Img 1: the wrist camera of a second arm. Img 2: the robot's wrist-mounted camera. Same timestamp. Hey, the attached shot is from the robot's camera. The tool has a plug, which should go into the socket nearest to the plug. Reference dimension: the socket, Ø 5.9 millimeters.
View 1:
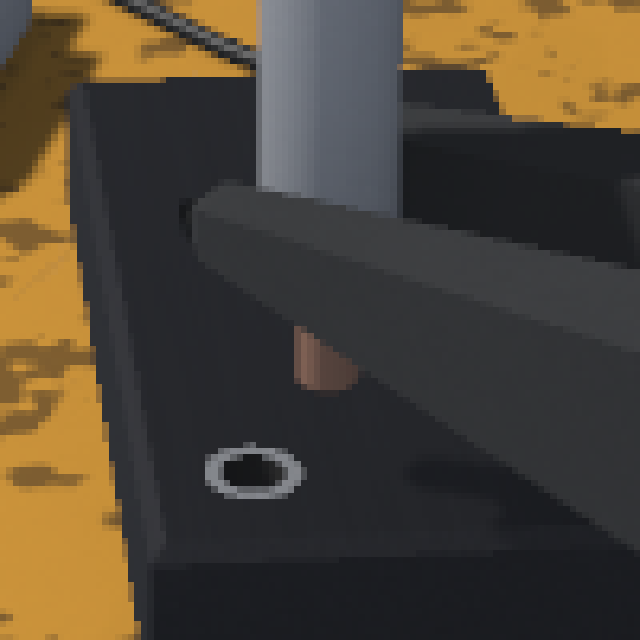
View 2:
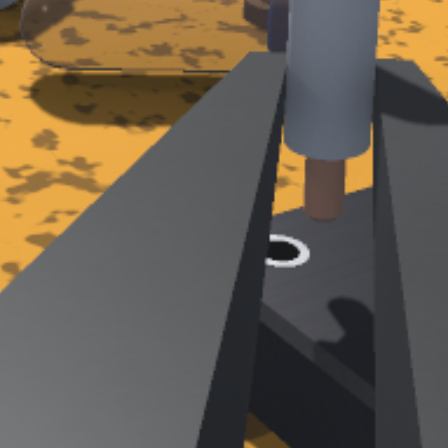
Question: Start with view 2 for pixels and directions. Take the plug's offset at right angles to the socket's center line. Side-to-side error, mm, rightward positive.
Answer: 5.3 mm

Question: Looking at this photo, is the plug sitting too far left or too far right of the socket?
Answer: It's sitting too far right.

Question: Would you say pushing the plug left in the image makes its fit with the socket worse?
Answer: No

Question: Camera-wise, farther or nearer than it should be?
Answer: Nearer

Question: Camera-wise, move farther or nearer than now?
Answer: Farther

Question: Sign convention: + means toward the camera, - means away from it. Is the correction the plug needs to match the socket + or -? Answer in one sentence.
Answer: The correction is -.

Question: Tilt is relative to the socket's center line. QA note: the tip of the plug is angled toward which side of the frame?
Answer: Right

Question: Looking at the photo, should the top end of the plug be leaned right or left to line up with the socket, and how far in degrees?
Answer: Right, 5°
